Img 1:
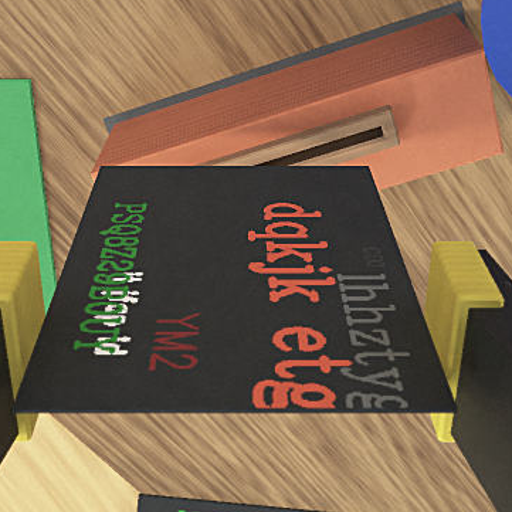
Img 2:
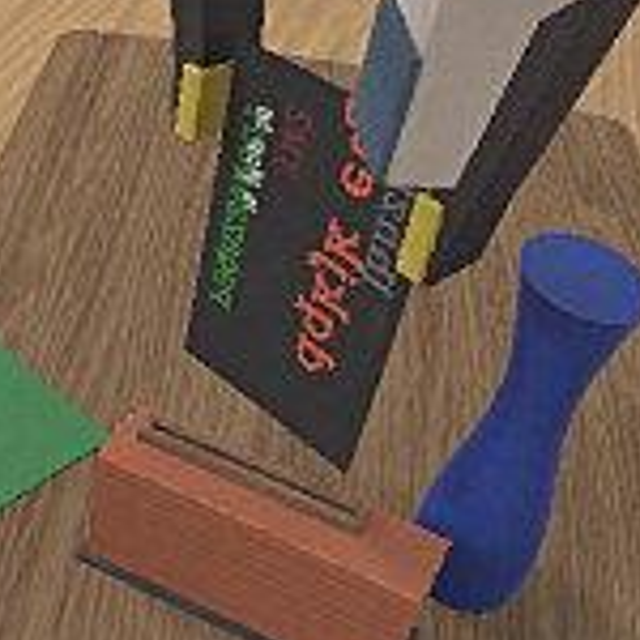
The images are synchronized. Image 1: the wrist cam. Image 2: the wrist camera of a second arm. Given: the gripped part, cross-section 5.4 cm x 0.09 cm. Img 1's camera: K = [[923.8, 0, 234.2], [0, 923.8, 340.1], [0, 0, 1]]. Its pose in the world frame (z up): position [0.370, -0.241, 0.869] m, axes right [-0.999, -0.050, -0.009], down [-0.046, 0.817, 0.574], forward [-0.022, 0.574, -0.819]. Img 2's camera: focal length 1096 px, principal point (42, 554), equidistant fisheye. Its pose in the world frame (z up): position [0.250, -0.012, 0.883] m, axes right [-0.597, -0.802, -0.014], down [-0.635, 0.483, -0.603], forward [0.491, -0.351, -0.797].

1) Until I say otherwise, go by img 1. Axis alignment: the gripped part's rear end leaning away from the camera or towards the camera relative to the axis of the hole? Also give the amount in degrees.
0°
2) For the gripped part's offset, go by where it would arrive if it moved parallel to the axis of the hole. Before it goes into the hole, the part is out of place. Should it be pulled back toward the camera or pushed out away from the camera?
Pushed out
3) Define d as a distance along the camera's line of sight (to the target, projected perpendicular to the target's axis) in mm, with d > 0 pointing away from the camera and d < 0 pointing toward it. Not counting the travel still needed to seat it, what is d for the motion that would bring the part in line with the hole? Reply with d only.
4.9
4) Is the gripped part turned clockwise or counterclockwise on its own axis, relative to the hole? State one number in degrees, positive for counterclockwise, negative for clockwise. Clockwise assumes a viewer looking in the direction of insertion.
-19
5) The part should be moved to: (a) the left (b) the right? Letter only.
b
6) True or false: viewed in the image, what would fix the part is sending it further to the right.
True
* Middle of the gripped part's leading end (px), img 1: (234, 168)
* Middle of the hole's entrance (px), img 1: (257, 170)
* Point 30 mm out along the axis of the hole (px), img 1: (255, 226)
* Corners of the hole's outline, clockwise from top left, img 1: (137, 202), (381, 127), (383, 137), (141, 211)
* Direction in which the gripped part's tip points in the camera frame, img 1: [0.00, -0.50, 0.86]
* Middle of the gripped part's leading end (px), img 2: (262, 409)
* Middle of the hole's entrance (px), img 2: (253, 466)
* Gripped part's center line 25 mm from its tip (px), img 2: (283, 328)
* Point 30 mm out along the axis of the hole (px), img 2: (274, 371)
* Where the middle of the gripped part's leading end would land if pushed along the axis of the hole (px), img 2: (253, 447)
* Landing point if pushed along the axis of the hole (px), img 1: (236, 147)
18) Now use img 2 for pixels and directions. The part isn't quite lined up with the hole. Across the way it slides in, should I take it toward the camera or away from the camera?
toward
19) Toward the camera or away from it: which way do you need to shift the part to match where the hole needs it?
Toward
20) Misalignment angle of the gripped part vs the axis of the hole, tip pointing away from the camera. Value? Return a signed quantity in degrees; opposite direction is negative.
1
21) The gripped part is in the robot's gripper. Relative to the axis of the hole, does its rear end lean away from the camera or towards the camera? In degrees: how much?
1° towards
